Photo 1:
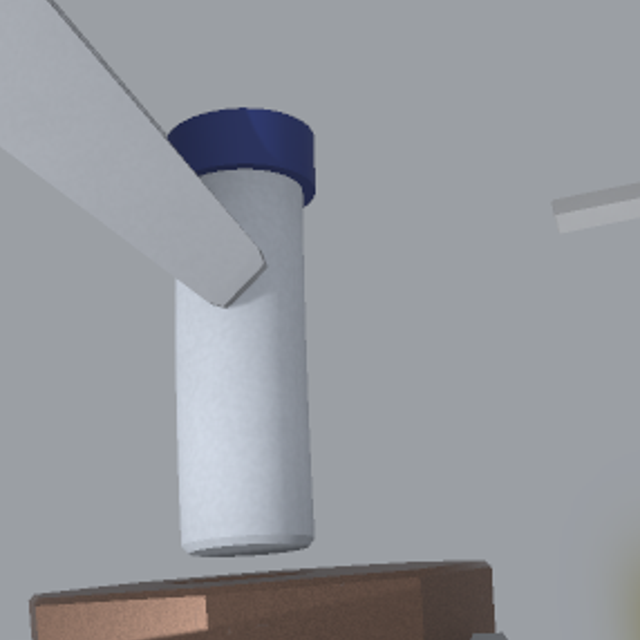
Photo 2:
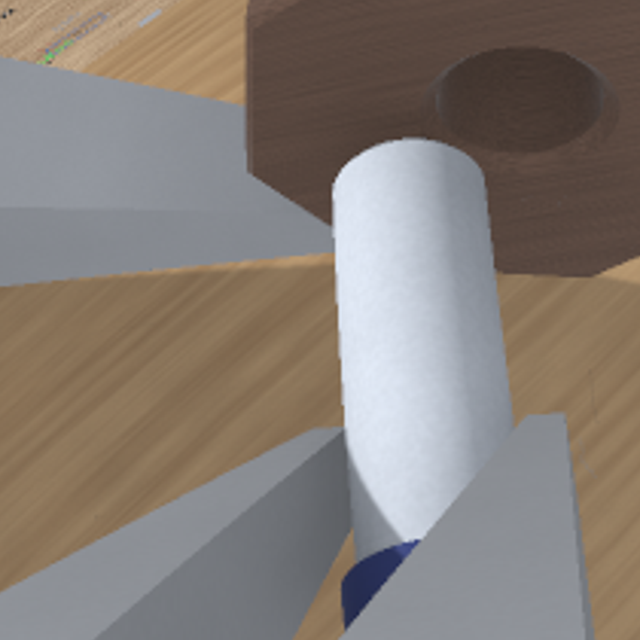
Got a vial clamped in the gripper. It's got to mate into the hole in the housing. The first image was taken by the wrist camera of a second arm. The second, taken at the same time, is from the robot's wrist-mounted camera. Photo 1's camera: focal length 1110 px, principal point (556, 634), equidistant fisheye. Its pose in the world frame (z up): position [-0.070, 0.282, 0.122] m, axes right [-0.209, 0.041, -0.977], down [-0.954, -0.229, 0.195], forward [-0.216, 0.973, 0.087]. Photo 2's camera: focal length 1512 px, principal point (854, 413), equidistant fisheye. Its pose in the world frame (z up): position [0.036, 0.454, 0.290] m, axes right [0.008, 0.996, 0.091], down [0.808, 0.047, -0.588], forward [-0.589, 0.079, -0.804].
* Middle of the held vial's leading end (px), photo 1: (248, 550)
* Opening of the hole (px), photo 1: (238, 577)
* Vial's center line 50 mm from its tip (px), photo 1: (239, 183)
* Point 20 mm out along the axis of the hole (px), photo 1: (230, 435)
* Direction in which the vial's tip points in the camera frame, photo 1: [0.07, 1.00, 0.00]
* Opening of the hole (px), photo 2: (520, 113)
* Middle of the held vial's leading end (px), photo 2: (408, 183)
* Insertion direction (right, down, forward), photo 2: [-0.13, -0.88, 0.45]
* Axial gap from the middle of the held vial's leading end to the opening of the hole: 3.7 mm
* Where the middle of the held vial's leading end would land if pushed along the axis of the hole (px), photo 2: (409, 157)
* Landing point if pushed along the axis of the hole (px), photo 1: (250, 579)

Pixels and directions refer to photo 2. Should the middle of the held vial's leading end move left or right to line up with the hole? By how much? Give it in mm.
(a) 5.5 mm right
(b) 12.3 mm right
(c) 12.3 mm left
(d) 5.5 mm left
b

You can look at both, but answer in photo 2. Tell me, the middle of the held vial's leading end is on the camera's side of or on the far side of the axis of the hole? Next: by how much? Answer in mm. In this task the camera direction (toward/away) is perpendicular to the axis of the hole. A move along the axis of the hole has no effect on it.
Far side, 7.9 mm

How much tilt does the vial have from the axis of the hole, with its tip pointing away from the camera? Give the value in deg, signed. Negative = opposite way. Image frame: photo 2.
2

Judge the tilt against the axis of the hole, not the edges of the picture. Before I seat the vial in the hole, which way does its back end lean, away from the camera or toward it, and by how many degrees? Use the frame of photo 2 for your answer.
Toward the camera, by 2 degrees.

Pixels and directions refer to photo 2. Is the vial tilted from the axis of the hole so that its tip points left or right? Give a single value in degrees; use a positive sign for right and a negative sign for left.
-5

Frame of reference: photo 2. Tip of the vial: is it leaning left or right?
Left.

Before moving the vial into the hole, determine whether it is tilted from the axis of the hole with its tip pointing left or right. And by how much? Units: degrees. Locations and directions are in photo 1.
Left, 1 degree

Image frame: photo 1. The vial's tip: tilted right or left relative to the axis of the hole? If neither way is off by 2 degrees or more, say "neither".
neither
